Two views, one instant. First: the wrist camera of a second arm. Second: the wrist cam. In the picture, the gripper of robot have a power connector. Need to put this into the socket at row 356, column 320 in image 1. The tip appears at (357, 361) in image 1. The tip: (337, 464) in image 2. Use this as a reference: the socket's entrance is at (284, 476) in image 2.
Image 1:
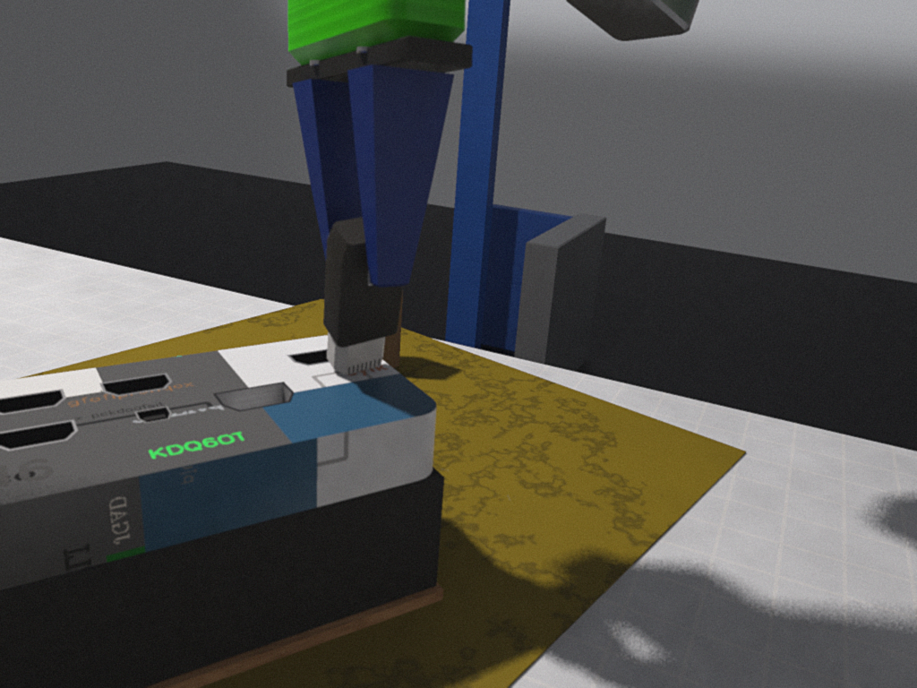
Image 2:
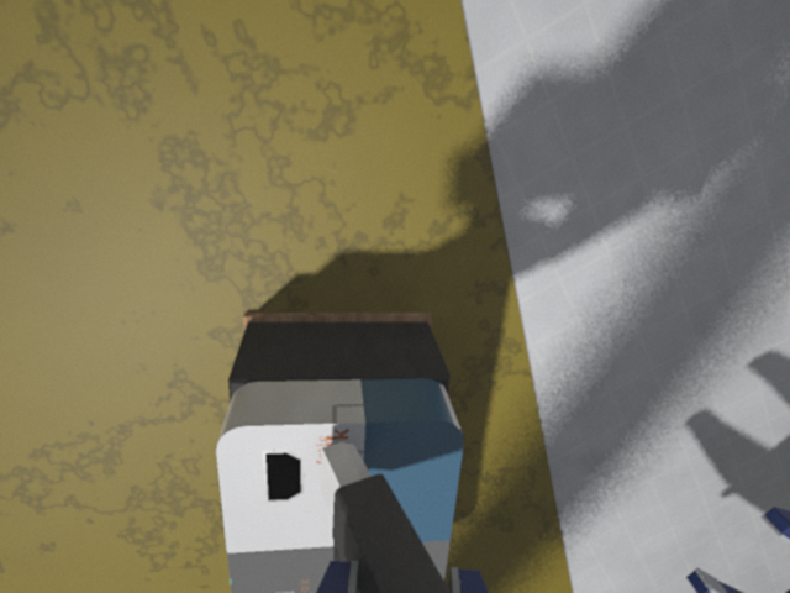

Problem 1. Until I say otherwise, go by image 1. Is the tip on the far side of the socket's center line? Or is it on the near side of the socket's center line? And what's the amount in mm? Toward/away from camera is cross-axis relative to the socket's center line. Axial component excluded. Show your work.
Image 1: tip at (357, 361), socket at (320, 356)
Image 2: tip at (337, 464), socket at (284, 476)
Let g be the gap along the axis, d the offset away from image 1's camera, and s the offset to the right in image 1
s ≈ 13.5 mm
In image 1 it looks -1.5 mm out along the axis: 0.92 g + 0.38 d - 0.01 s = -1.5
In image 2 it looks 15.7 mm across the axis (right is positive): -0.95 d + 0.31 s = 15.7
Solving: g = 3.5 mm, d = -12.1 mm
=> 12.1 mm to the near side
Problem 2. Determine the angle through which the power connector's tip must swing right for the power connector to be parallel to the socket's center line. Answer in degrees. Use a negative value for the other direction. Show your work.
Tip at (357, 361)
30 mm back along its center line: (363, 296)
If it were straight, that would be at (359, 280)
The difference has a component of 3.1 px right
At about 2.98 px/mm, that's 3.1 / 2.98 = 1.0 mm
Its back end leans asin(1.0 / 30) = 2° that way, so its tip points left
=> 2
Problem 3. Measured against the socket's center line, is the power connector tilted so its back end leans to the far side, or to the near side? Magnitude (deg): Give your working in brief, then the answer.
If it were straight, the power connector would be seen about 67° from end-on
It's seen about 46° from end-on
Its back end leans 67 - 46 = 21° to the near side, so its tip points to the far side
=> 21° to the near side
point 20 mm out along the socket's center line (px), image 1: (320, 305)
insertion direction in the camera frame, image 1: [-0.07, 0.93, 0.36]
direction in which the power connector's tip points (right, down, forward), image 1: [-0.15, 0.73, 0.66]
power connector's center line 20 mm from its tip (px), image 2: (362, 517)
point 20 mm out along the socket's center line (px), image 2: (278, 528)
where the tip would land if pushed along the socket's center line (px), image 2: (336, 456)
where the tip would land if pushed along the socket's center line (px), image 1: (357, 370)
